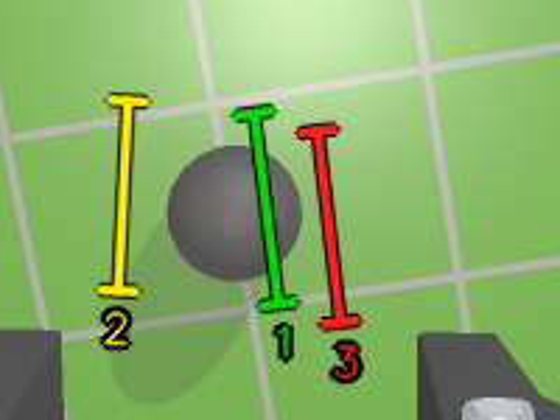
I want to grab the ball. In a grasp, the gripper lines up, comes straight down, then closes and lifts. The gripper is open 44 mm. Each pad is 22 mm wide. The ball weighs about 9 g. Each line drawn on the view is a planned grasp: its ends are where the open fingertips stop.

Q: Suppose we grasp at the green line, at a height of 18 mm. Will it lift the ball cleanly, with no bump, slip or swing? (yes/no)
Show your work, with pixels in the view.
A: Open fingertips: (254, 113) and (278, 304)
Way in: clear.
The fingers overlap it by 13 mm from their tips.
Width at the pads: 29 mm
Once gripped, the pads press on it about 10° from head-on.
Weight: about 9 g
Center of mass: (234, 213), 6 mm horizontally from the middle of where it's gripped
The pads can hold that.
Answer: yes
